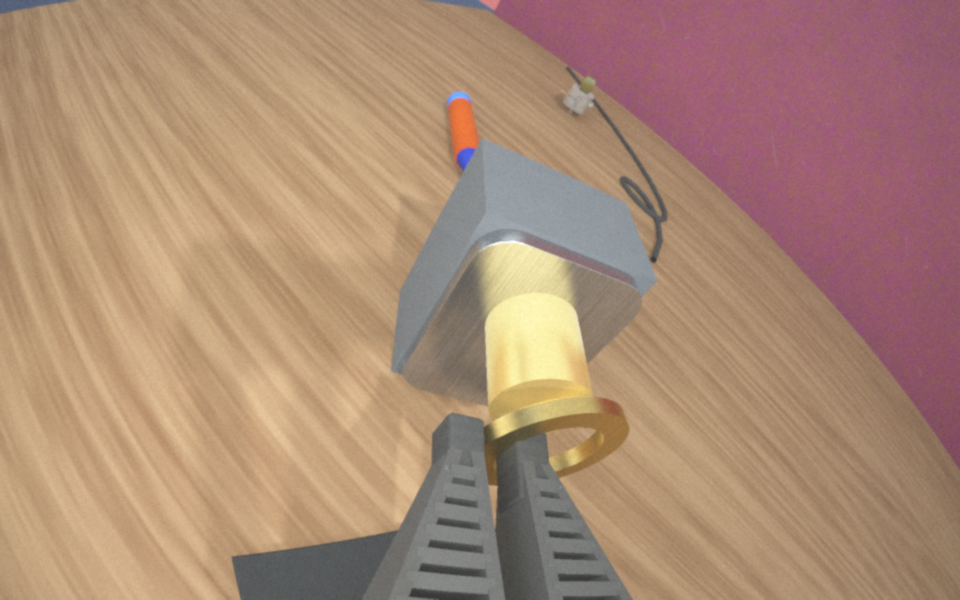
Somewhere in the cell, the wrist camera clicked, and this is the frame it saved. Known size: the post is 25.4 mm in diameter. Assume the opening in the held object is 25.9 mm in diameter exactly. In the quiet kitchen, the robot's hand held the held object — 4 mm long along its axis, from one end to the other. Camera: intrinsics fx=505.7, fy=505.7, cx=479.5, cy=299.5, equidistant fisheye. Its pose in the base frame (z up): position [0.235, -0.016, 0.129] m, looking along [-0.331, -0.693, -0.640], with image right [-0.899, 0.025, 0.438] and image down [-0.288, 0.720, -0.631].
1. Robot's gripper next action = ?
Tilt the held object's rear end 8 degrees to the left and 5 degrees nearer to the camera, pivoting on its leading end. Then slide it straight on.
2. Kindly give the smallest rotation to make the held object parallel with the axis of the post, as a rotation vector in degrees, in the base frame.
[-1, 0, -10]
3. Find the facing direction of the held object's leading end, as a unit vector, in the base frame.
[0.17, -0.99, -0.02]
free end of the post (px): (541, 408)
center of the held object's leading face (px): (545, 438)
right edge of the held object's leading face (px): (623, 417)
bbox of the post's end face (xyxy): [488, 378, 593, 434]
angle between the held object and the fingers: 10 degrees
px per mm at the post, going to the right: 4.2
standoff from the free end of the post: 8.3 mm
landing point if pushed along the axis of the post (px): (541, 408)
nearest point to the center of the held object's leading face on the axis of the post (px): (544, 438)
